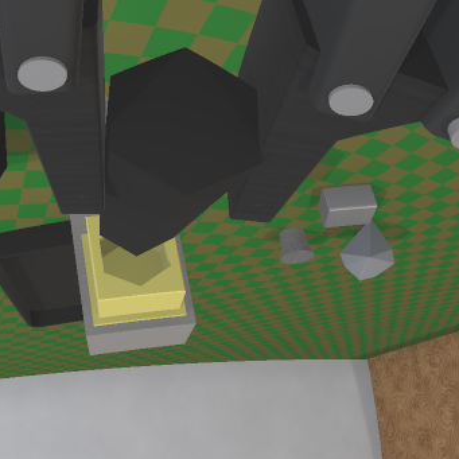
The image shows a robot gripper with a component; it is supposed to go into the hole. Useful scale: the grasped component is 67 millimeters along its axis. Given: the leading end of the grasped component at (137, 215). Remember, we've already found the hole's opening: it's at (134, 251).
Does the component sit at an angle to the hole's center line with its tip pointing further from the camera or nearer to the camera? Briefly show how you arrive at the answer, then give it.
Tip at (137, 215)
50 mm back along its center line: (166, 155)
If it were straight, that would be at (149, 77)
The difference has a component of 66.3 px nearer to the camera
At about 4.39 px/mm, that's 66.3 / 4.39 = 15.1 mm
Its tail end leans asin(15.1 / 50) = 18° that way, so its tip points further from the camera
=> further
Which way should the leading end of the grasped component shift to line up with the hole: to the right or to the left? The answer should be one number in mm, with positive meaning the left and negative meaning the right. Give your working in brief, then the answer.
Tip at (137, 215), hole at (134, 251)
Gap along the axis ≈ 20.4 mm
Pushed straight in, it lands at (134, 249)
Its miss has a component of 0.9 px to the left
Scale that way ≈ 3.5 px/mm
Offset = 0.9 / 3.5 = 0.3 mm
=> -0.3
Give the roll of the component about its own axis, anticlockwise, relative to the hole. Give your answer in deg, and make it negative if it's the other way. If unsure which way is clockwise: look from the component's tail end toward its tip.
-8
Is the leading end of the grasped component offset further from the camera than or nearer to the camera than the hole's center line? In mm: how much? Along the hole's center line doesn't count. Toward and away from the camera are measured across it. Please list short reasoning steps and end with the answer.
Tip at (137, 215), hole at (134, 251)
Gap along the axis ≈ 20.4 mm
Pushed straight in, it lands at (134, 249)
Its miss has a component of 2.4 px further from the camera
Scale that way ≈ 3.04 px/mm
Offset = 2.4 / 3.04 = 0.8 mm
=> 0.8 mm further
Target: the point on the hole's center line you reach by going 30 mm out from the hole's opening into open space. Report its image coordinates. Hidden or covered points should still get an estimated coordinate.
(139, 199)
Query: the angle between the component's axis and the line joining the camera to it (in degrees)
13
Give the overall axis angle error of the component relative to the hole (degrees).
18
